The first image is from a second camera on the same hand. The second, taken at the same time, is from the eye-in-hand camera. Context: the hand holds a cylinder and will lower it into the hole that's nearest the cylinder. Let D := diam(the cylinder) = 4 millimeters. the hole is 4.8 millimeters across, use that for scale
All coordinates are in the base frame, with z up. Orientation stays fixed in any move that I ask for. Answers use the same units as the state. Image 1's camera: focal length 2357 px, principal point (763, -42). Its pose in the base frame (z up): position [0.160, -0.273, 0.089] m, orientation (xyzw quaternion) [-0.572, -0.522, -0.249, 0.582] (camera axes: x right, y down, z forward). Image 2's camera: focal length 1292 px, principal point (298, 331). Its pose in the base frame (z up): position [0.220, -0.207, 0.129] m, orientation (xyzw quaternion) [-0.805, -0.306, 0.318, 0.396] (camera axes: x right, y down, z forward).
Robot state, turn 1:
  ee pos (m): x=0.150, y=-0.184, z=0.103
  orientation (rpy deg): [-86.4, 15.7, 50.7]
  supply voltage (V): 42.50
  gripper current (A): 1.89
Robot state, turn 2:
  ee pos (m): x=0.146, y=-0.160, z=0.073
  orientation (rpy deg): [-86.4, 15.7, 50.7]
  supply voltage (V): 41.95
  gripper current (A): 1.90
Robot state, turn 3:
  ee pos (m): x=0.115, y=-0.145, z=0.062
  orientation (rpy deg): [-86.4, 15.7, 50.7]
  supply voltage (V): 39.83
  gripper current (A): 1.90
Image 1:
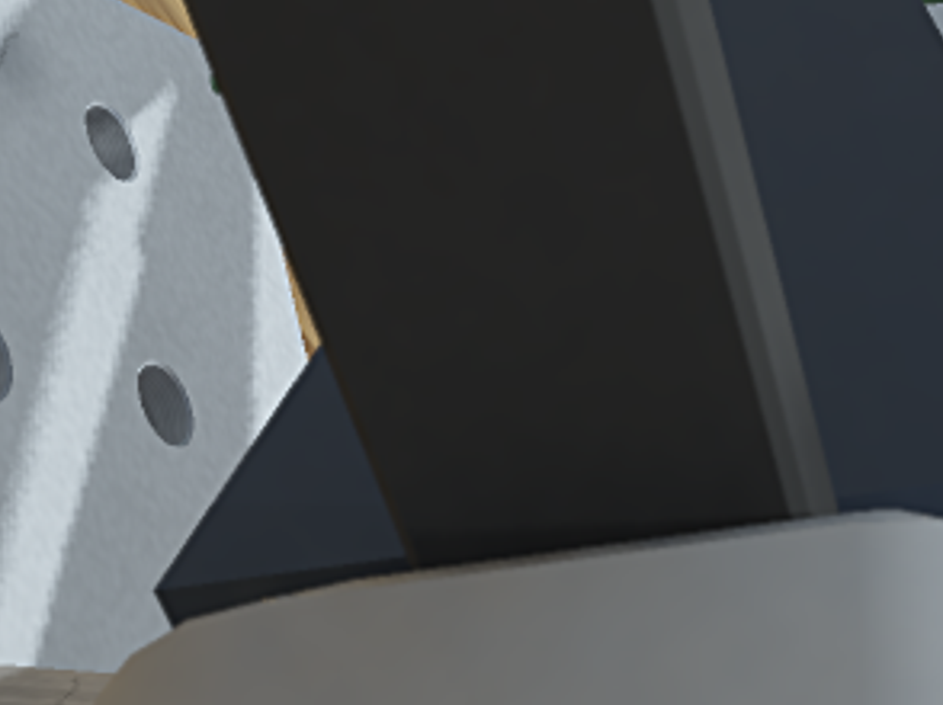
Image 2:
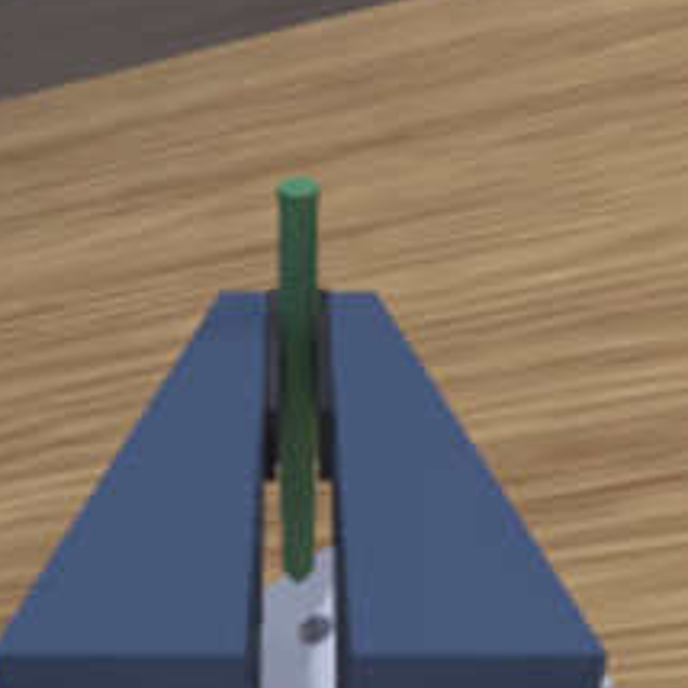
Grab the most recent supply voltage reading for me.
39.83 V
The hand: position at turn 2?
x=0.146, y=-0.160, z=0.073
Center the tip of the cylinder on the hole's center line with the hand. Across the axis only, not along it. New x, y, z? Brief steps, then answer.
Now at x=0.115, y=-0.145, z=0.062
Move by x=0.001, y=-0.001, z=0.000
x: 0.115 + 0.001 = 0.116
y: -0.145 - 0.001 = -0.146
z: 0.062 + 0.000 = 0.062
Final answer: x=0.116, y=-0.146, z=0.062
